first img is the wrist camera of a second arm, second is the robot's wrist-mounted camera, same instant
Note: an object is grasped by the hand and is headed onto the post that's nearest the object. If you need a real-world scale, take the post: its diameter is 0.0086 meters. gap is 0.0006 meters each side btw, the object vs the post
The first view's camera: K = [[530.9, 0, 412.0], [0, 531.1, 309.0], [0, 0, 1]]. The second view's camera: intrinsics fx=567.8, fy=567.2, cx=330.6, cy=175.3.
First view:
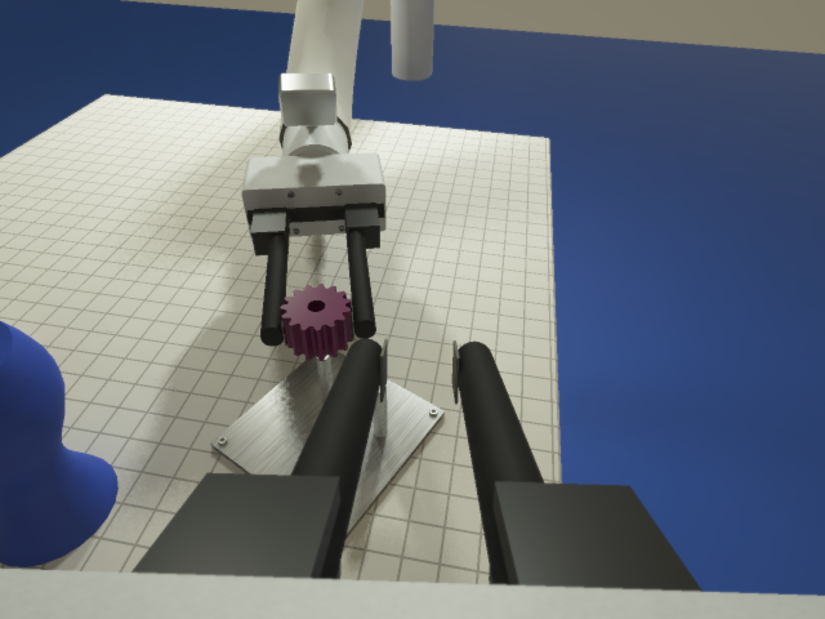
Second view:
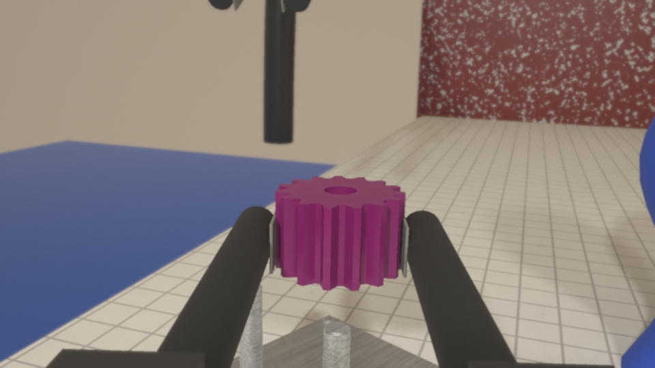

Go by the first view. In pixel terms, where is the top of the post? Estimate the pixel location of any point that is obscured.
x=323, y=355

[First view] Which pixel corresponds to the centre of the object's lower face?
x=320, y=336

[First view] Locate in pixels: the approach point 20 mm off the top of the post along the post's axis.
x=320, y=332

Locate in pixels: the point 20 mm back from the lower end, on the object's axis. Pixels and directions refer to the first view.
x=316, y=311

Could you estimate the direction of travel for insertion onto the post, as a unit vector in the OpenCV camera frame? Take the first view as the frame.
[-0.03, 0.74, 0.67]

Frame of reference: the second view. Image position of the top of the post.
x=337, y=327

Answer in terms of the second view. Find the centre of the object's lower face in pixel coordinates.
x=338, y=264

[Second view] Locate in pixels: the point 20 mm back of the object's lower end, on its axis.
x=340, y=202

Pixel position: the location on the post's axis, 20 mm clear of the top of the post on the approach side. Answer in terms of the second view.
x=338, y=266

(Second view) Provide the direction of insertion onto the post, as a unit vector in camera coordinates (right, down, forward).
[-0.02, 0.97, 0.22]

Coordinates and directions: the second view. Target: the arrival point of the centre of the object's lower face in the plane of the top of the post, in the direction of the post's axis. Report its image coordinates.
x=337, y=322

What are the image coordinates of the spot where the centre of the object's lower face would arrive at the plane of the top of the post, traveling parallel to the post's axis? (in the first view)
x=323, y=359

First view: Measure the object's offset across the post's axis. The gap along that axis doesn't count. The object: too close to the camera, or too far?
Too close

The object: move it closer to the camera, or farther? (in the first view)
Farther
